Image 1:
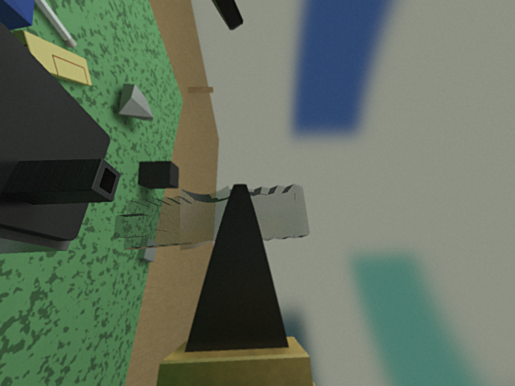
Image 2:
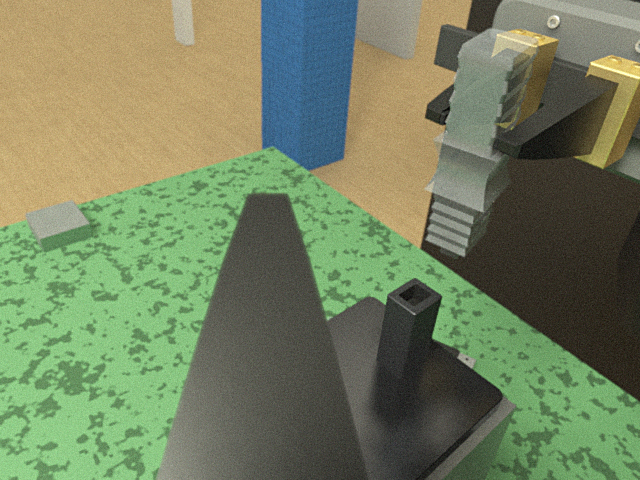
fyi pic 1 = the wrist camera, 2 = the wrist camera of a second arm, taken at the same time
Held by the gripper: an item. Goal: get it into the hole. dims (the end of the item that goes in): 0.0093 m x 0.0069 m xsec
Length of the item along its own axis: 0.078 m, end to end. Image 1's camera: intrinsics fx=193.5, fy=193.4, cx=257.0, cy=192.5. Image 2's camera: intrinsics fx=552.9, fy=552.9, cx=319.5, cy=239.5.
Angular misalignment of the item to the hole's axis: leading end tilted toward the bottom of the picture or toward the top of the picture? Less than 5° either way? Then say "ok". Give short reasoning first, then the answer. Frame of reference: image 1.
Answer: Leading end at (119, 227)
50 mm back along its center line: (237, 217)
If it were straight, that would be at (238, 221)
The difference has a component of 4.7 px toward the top of the picture
At about 2.28 px/mm, that's 4.7 / 2.28 = 2.1 mm
Its rear end leans asin(2.1 / 50) = 2° that way, so its leading end points toward the bottom of the picture
Answer: ok
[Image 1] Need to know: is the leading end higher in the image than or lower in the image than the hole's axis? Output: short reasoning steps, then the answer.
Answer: Leading end at (119, 227), hole at (108, 180)
Gap along the axis ≈ 9.5 mm
Pushed straight in, it lands at (96, 228)
Its miss has a component of 46.7 px toward the bottom of the picture
Scale that way ≈ 2.26 px/mm
Offset = 46.7 / 2.26 = 20.7 mm
Answer: Lower
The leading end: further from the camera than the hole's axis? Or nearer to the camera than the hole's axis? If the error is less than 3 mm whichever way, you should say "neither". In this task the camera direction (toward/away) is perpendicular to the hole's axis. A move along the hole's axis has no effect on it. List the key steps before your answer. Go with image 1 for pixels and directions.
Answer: Image 1: leading end at (119, 227), hole at (108, 180)
Image 2: leading end at (453, 249), hole at (415, 294)
Let g be the gap along the axis, d the offset away from image 1's camera, and s the offset downward in image 1
s ≈ 20.6 mm
In image 1 it looks 2.3 mm out along the axis: 0.82 g + 0.56 d - 0.06 s = 2.3
In image 2 it looks 10.3 mm across the axis (right is positive): -0.99 d + 0.14 s = 10.3
Solving: g = 9.4 mm, d = -7.5 mm
Answer: Nearer
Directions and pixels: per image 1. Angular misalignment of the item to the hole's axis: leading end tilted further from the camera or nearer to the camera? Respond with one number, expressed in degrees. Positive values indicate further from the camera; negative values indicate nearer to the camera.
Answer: -1
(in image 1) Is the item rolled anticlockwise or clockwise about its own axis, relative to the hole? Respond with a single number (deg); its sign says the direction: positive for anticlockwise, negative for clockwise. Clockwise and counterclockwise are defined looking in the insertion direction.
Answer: 11
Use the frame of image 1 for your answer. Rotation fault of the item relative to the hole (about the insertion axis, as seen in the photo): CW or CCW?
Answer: CCW
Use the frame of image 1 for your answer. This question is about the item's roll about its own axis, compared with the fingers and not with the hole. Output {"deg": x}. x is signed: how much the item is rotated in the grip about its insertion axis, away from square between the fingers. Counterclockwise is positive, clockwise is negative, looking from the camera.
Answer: {"deg": 11}
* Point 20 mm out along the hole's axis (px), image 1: (152, 179)
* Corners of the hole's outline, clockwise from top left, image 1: (105, 166), (116, 175), (110, 194), (98, 186)
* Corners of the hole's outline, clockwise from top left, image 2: (397, 295), (416, 283), (432, 294), (414, 306)
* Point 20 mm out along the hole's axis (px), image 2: (424, 251)
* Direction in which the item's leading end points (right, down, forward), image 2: [-0.03, 0.78, 0.62]
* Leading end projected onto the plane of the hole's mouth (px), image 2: (448, 269)
